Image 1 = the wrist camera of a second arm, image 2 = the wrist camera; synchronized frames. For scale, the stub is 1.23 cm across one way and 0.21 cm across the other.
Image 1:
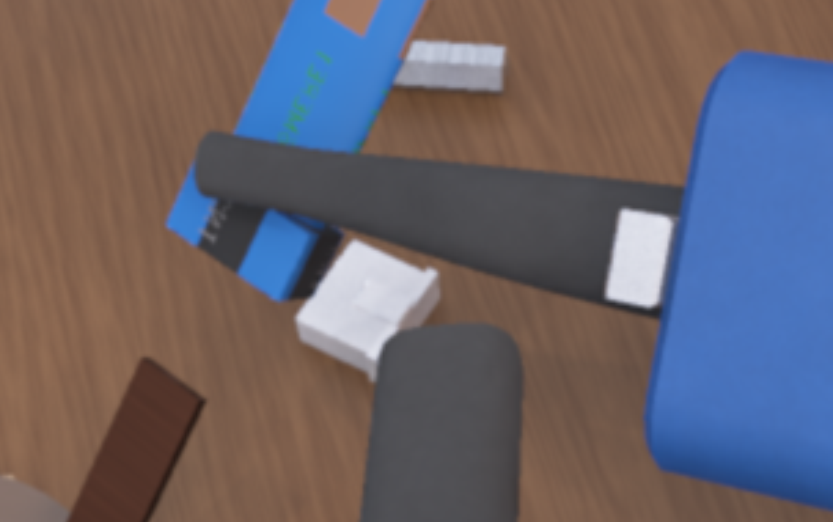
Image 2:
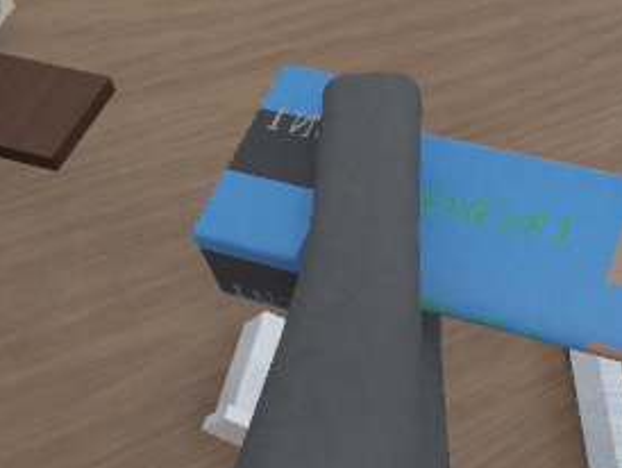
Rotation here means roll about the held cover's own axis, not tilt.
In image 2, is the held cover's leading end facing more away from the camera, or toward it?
away

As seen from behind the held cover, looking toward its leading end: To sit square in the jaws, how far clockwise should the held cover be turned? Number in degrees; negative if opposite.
+5
